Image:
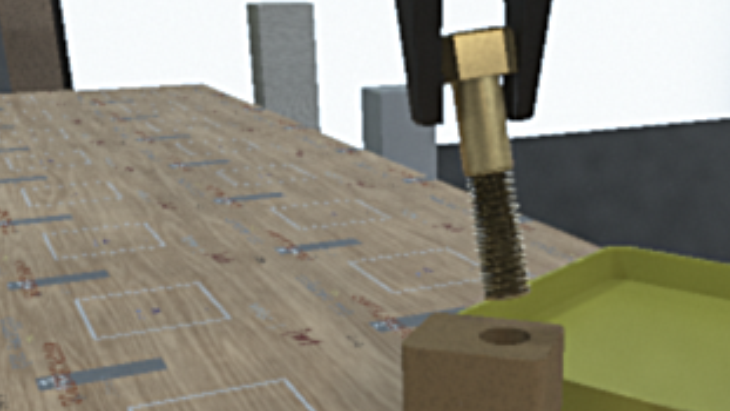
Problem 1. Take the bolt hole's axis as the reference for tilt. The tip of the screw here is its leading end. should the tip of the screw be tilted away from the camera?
yes
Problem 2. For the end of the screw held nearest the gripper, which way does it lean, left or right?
left
